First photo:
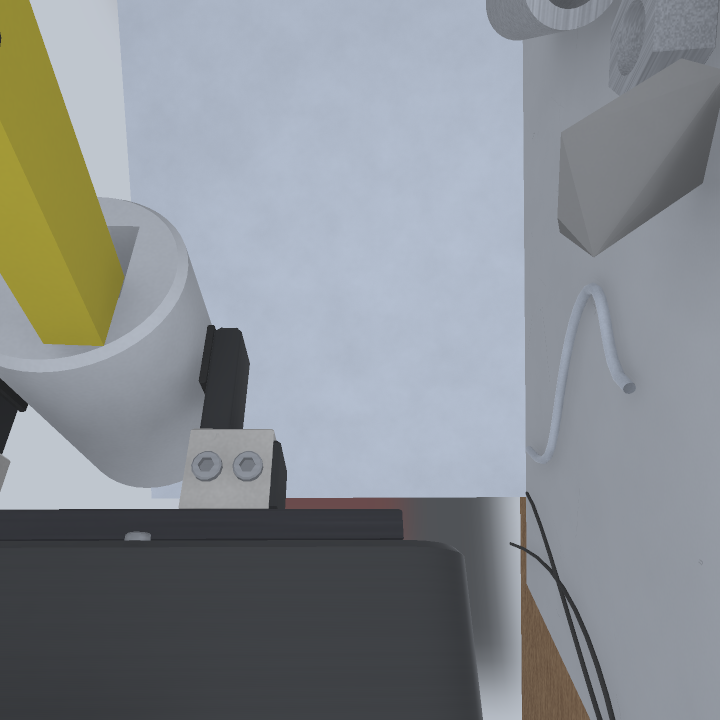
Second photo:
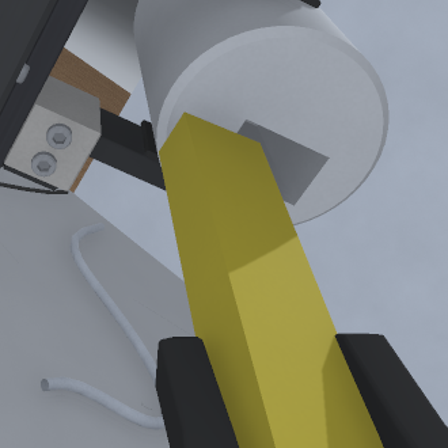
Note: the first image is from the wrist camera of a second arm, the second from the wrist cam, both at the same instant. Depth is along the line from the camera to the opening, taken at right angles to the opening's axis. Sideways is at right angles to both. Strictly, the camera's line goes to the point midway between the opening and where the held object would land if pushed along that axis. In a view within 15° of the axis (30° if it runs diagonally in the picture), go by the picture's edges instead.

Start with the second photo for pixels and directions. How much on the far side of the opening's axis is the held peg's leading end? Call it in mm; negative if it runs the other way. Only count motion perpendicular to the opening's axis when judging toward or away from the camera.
-9

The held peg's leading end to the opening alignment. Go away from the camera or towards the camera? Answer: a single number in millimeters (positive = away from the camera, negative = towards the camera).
9

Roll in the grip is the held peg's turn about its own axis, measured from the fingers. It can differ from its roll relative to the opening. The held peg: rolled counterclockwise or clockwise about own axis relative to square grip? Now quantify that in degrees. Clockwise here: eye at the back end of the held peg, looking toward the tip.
Clockwise, 24 deg

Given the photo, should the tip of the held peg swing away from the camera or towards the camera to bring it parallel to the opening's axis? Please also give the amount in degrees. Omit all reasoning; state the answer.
Away, 5 deg

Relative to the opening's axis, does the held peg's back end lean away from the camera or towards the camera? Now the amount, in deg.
Away, 5 deg

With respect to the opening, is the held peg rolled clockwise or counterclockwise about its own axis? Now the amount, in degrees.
Counterclockwise, 1 deg

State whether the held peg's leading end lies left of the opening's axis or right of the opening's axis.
Left

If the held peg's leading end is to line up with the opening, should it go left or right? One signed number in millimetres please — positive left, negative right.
-10
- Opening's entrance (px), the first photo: [98, 260]
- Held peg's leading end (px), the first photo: [86, 308]
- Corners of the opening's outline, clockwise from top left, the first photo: [79, 225], [139, 226], [119, 298], [53, 297]
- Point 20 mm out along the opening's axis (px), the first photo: [54, 178]
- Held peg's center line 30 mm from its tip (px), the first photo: [21, 166]
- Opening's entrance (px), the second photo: [270, 163]
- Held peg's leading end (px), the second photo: [209, 147]
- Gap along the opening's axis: 2 mm
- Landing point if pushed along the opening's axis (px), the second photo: [207, 143]
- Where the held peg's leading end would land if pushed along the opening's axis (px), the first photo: [89, 314]
